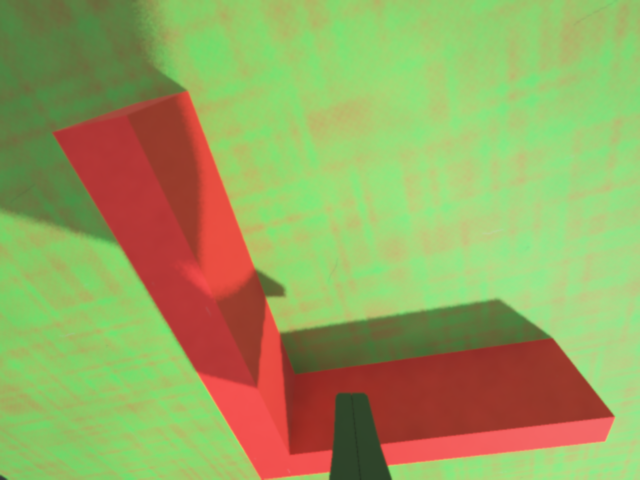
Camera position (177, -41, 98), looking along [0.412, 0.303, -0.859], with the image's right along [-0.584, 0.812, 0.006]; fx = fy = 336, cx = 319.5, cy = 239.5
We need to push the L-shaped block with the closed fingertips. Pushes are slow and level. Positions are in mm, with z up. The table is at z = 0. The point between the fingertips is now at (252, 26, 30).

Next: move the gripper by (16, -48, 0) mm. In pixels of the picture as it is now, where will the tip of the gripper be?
(191, 366)

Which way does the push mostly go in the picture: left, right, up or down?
left

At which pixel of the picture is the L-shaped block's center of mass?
(331, 362)

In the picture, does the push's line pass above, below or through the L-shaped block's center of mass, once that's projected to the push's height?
Through it

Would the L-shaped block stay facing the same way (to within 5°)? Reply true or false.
true
